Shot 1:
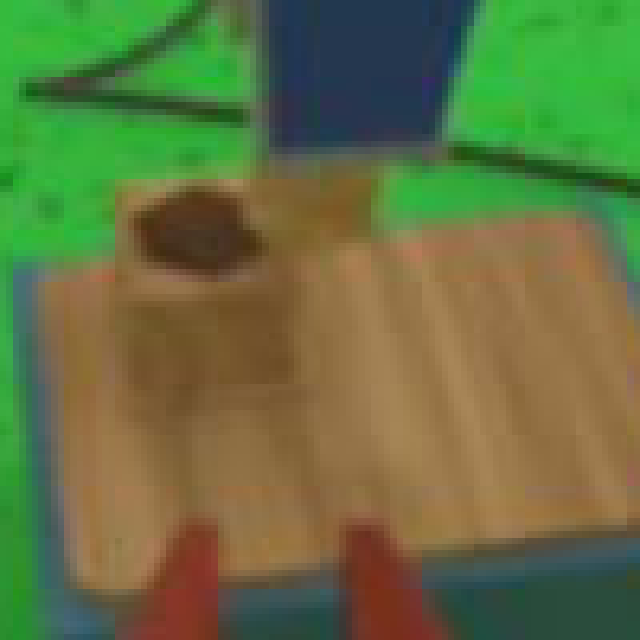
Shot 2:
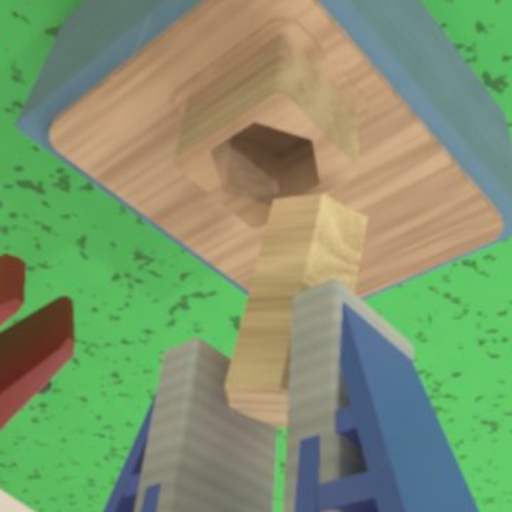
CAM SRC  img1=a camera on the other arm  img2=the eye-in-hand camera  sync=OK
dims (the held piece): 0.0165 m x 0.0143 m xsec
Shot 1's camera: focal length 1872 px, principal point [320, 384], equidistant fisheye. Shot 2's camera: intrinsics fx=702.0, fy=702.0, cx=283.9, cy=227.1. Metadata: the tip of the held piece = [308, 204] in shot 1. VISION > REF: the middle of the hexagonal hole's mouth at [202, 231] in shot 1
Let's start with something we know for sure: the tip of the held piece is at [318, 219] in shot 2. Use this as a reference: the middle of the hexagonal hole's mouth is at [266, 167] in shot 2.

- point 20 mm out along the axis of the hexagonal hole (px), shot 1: [199, 84]
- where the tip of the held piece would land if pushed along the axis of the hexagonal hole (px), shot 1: [307, 217]
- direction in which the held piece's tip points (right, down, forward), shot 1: [-0.11, 0.53, 0.84]
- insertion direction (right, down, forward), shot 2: [0.05, -0.74, 0.67]
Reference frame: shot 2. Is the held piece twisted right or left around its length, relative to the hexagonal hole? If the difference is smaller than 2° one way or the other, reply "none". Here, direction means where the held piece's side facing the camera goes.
right
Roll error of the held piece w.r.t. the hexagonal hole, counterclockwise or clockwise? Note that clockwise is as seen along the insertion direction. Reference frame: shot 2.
clockwise
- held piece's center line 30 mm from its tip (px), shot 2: [277, 407]
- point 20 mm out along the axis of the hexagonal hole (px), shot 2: [256, 273]
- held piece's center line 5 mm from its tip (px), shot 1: [312, 176]
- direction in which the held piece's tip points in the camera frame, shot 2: [0.21, -0.84, 0.51]
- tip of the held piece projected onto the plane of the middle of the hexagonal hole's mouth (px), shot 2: [318, 211]
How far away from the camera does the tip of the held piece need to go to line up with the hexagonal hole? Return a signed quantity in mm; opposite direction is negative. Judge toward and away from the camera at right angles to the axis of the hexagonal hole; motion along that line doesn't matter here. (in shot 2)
-8.7
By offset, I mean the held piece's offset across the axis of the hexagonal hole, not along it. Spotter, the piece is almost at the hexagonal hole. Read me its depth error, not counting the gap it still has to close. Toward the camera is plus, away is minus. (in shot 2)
-8.7 mm
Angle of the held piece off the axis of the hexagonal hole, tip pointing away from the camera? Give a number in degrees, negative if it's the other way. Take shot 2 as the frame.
-11
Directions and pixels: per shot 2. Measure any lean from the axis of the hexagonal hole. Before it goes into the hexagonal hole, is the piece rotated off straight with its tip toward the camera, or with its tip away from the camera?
It's rotated with its tip toward the camera.
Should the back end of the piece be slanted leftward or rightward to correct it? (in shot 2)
It should be slanted rightward.
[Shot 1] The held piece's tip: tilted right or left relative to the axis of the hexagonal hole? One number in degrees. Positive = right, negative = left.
-5
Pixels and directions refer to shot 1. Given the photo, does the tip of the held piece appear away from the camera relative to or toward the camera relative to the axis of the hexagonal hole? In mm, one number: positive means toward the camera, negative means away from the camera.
-2.5
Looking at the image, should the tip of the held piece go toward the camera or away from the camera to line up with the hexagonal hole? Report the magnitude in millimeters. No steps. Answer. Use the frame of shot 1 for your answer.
toward, 2.5 mm
